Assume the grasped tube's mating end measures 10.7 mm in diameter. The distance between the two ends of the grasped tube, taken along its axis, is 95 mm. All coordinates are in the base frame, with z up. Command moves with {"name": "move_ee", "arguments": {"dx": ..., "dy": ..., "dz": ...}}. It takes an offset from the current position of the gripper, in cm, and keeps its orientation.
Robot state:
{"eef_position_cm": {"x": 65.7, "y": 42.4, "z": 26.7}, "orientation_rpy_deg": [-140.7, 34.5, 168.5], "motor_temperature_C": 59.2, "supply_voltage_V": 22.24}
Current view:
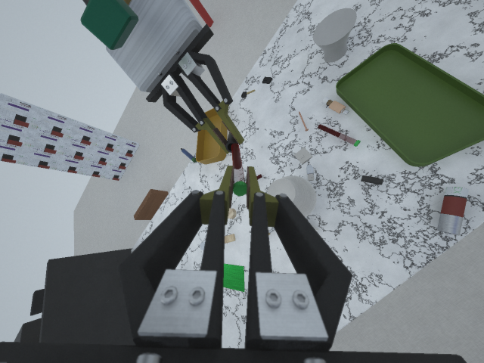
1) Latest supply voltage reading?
22.24 V
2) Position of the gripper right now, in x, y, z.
{"x": 65.7, "y": 42.4, "z": 26.7}
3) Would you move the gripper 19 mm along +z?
{"name": "move_ee", "arguments": {"dx": 0.0, "dy": 0.0, "dz": 1.9}}
